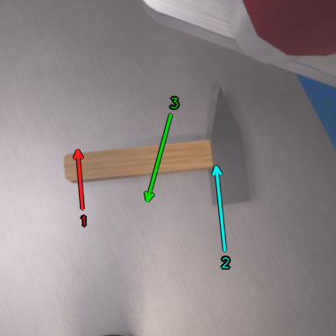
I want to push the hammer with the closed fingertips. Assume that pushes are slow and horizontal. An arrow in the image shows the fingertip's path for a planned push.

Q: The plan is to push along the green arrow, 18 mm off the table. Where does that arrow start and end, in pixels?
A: From (170, 114) to (147, 200)

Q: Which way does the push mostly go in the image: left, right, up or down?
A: down

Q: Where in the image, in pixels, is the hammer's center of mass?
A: (218, 157)

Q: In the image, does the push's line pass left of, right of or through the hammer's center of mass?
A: Left of it

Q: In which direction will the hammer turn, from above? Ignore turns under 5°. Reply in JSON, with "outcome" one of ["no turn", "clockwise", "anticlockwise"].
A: {"outcome": "anticlockwise"}
